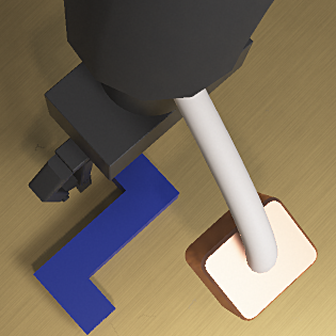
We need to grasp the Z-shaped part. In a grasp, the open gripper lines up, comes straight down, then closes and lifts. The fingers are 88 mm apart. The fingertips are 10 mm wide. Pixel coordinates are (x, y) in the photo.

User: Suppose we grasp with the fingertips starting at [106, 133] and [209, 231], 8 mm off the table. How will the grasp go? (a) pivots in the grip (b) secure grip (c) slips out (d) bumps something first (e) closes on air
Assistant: b
